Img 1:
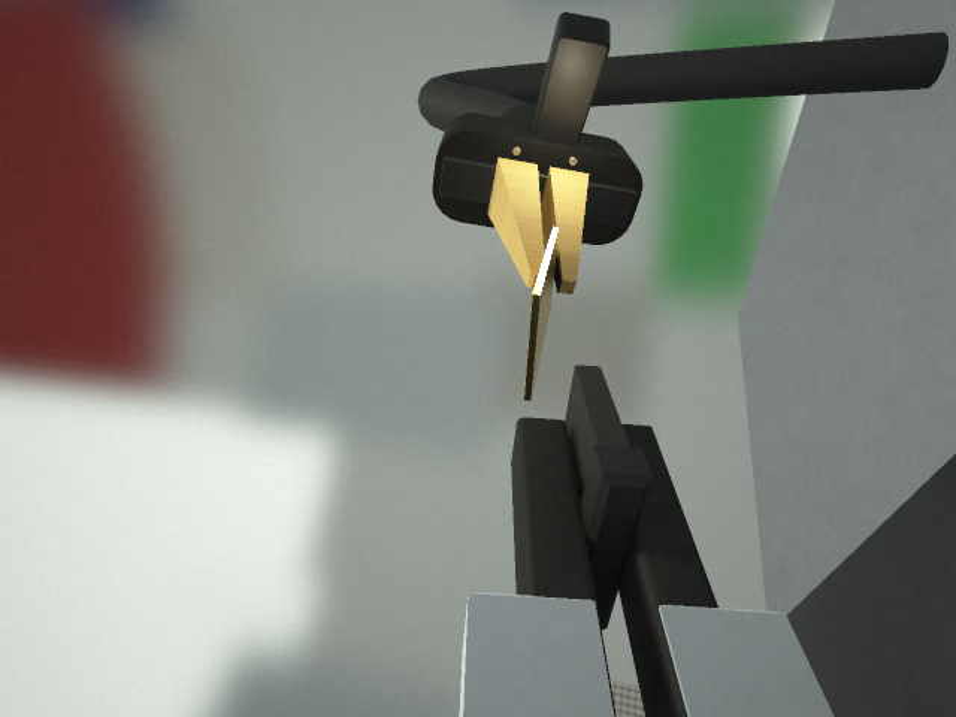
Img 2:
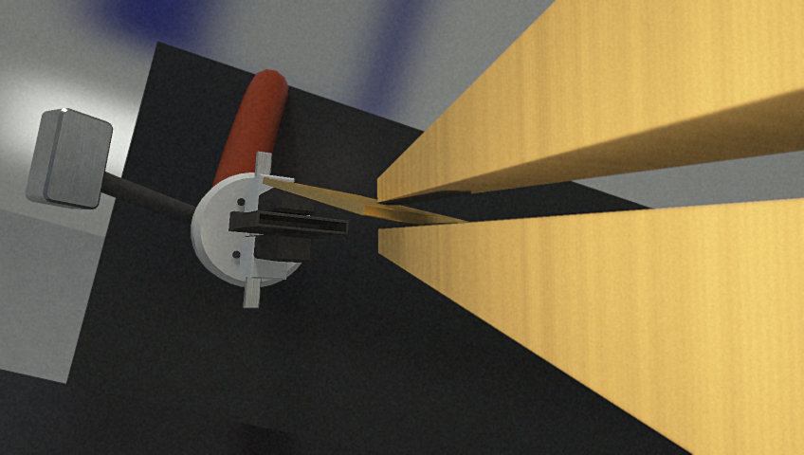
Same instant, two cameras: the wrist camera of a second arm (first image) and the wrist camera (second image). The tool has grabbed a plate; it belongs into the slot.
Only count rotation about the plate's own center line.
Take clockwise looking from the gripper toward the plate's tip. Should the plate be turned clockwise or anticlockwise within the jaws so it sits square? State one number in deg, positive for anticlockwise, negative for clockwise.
8
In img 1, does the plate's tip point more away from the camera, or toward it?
toward
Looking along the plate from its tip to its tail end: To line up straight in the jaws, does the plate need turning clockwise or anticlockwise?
clockwise
